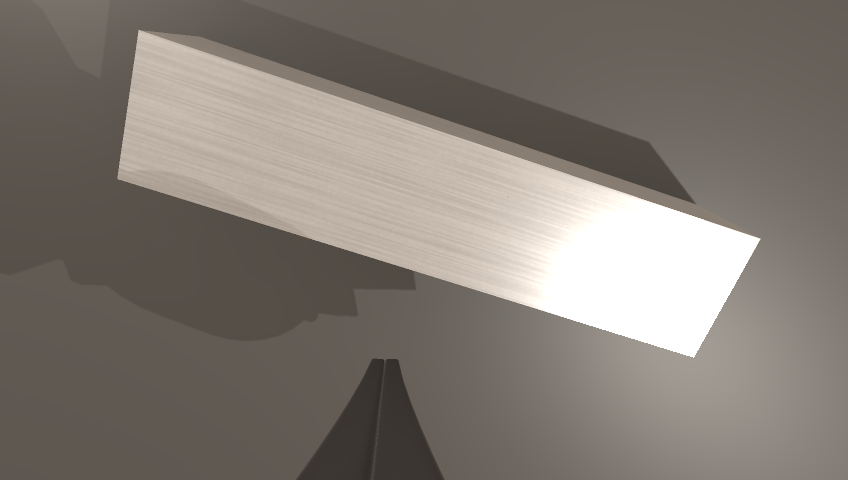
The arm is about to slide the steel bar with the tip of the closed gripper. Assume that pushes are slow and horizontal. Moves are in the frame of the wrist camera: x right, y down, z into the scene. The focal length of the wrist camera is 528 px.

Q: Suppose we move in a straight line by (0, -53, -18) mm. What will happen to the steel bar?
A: It slides, and turns clockwise by about 25° (seen from above).

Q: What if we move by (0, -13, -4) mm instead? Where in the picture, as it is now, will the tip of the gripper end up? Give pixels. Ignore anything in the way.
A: (385, 330)

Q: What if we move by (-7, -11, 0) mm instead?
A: (358, 332)

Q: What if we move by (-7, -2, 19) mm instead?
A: (367, 354)

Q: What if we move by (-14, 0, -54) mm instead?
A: (264, 475)

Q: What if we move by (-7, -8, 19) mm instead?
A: (366, 332)

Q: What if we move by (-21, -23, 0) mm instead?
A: (300, 284)
